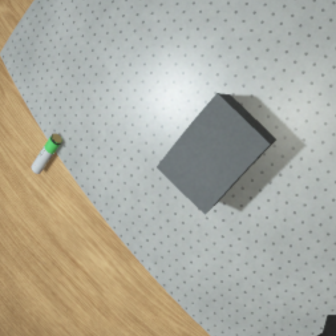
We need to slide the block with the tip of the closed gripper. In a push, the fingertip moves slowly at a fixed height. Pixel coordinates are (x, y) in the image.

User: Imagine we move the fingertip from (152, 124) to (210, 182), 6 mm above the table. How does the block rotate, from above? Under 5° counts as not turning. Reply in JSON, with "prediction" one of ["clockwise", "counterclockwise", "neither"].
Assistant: {"prediction": "counterclockwise"}
